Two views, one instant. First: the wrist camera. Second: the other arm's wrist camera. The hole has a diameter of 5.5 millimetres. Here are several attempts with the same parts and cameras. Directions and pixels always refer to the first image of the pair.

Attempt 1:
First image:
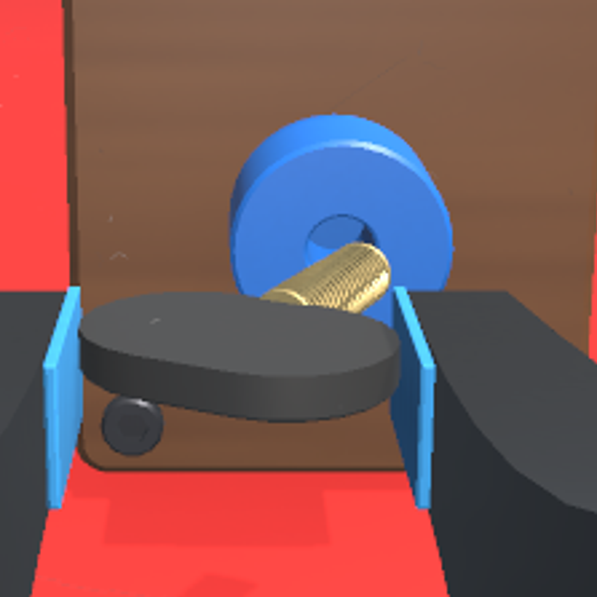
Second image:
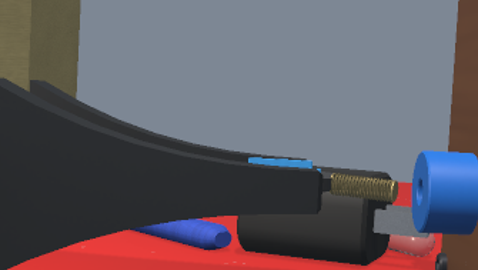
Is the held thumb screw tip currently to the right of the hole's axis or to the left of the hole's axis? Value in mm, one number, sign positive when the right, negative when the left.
1
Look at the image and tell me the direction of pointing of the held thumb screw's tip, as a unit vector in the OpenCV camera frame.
[0.45, -0.21, 0.87]

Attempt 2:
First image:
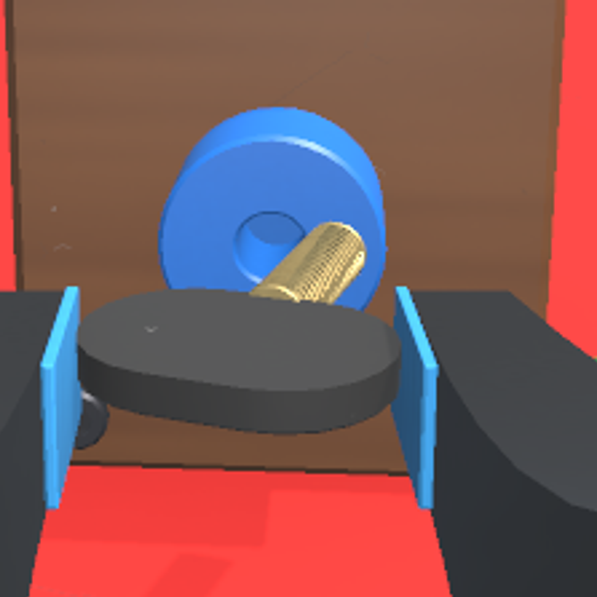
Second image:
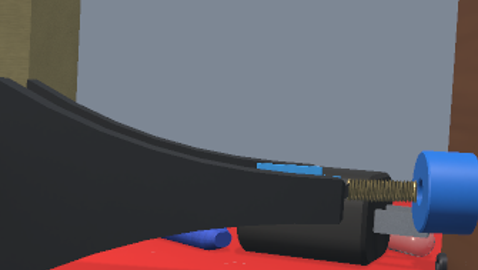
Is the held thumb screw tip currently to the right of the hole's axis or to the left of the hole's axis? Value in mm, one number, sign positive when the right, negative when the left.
5
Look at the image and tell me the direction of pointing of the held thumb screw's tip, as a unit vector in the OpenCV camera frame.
[0.36, -0.30, 0.88]

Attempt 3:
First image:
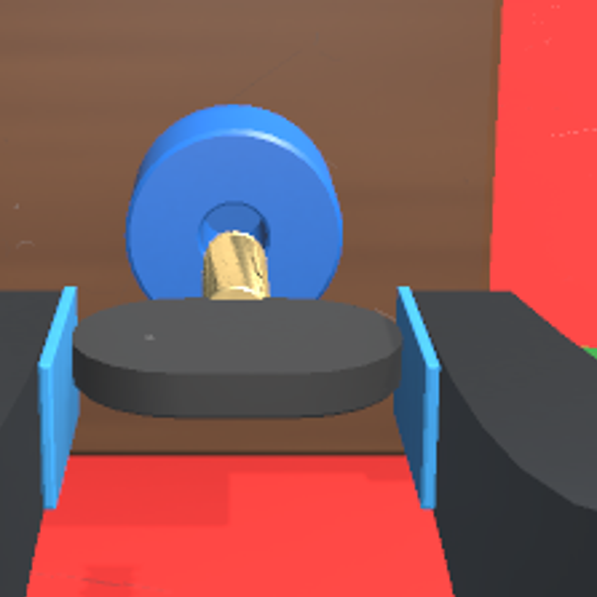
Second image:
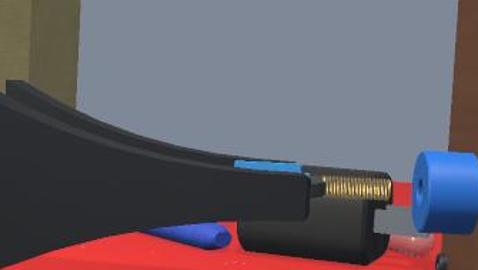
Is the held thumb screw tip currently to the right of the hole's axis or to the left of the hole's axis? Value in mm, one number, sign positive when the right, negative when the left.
0
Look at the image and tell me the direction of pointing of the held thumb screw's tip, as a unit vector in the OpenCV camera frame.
[0.00, -0.26, 0.97]
